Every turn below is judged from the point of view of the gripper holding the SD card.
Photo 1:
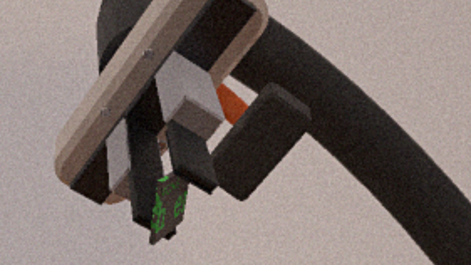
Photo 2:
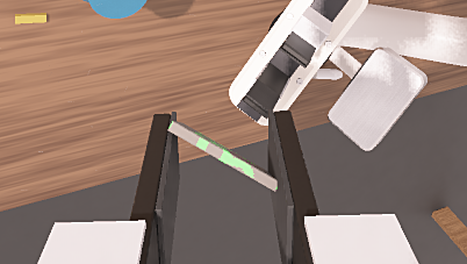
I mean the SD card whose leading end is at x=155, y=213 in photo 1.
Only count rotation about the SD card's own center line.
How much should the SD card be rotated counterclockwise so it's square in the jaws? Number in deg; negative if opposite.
30
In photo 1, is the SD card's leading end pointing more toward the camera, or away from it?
Toward
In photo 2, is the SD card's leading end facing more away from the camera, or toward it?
Away
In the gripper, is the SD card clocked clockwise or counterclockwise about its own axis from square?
Clockwise
